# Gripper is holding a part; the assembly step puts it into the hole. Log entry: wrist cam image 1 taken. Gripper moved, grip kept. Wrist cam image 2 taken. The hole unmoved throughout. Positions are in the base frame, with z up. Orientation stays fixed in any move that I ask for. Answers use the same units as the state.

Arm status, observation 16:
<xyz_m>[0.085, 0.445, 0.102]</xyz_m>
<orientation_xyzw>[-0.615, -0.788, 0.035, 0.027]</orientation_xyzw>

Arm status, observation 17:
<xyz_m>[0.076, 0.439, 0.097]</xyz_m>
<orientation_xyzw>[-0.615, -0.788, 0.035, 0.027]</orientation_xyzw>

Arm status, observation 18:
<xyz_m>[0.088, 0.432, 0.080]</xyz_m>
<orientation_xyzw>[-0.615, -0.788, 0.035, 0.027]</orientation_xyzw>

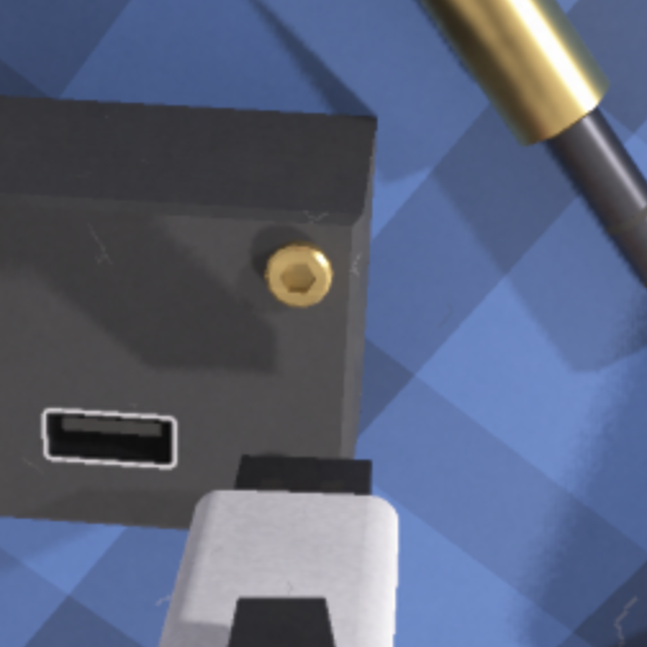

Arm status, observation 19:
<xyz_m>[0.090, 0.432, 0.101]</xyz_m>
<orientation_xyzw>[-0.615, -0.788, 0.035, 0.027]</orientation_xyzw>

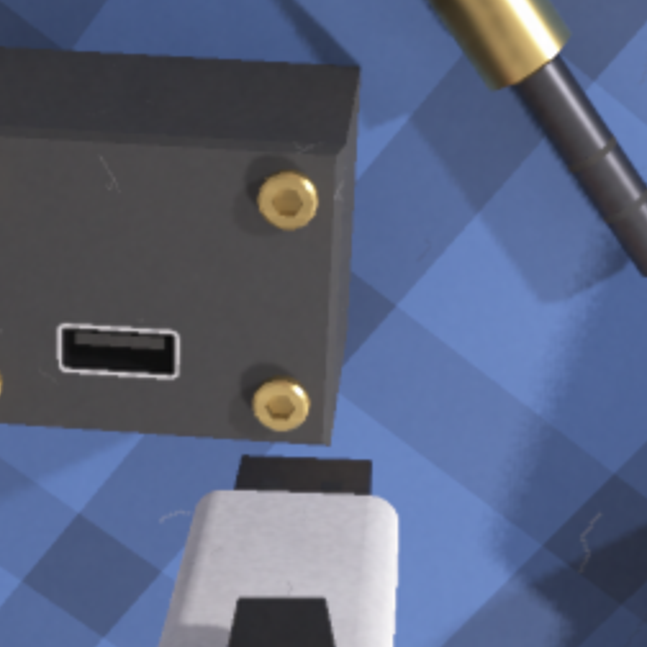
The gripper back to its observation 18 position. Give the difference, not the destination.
[-0.002, 0.000, -0.021]
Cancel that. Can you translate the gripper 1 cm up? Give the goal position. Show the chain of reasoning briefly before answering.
Now at [0.090, 0.432, 0.101]
Move by [0.000, 0.000, 0.010]
x: 0.090 + 0.000 = 0.090
y: 0.432 + 0.000 = 0.432
z: 0.101 + 0.010 = 0.111
Answer: [0.090, 0.432, 0.111]
